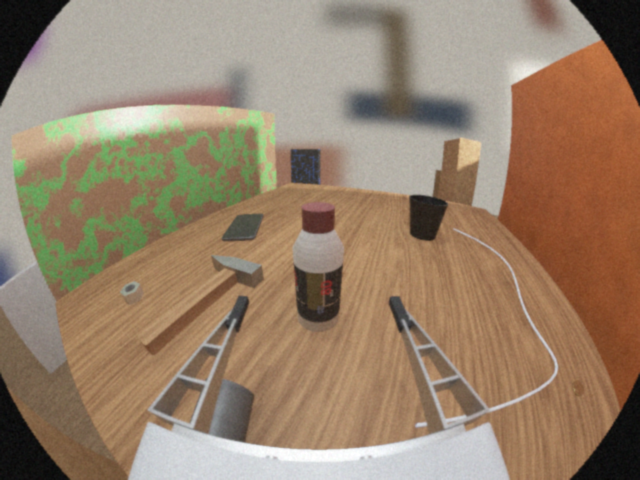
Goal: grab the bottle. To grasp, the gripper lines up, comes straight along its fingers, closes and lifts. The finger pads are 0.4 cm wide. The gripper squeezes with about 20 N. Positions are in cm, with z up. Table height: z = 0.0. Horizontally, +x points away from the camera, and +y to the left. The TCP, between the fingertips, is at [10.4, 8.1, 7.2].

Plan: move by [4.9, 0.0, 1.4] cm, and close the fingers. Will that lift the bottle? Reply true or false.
true
